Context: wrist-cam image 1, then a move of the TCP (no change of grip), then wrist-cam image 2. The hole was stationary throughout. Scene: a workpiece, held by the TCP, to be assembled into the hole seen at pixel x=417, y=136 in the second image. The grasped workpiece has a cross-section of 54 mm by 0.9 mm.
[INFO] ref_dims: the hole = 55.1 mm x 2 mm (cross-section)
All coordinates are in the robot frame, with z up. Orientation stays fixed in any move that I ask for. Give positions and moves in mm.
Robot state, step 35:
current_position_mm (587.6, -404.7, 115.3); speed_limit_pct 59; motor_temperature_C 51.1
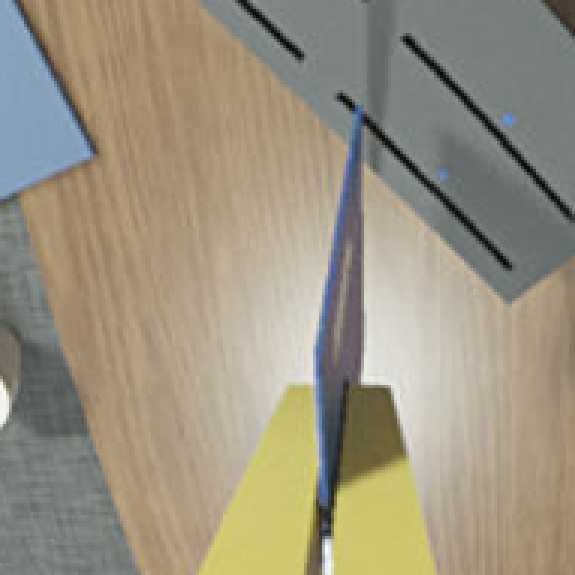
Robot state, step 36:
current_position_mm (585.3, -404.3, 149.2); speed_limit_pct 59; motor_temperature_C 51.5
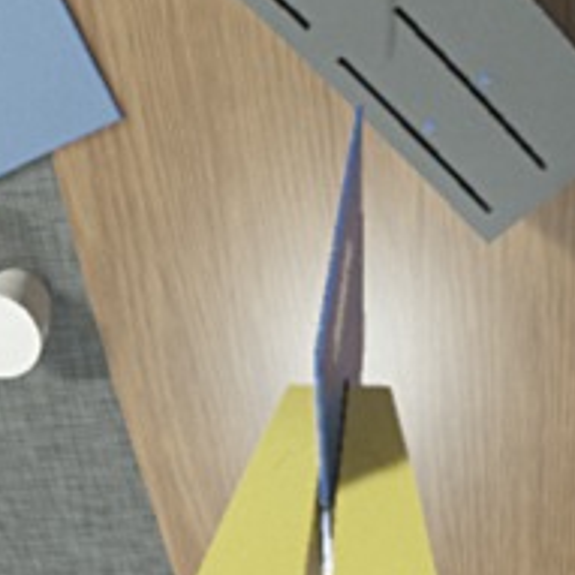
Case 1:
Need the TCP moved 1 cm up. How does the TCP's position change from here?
(0.0, 0.0, 10.0)
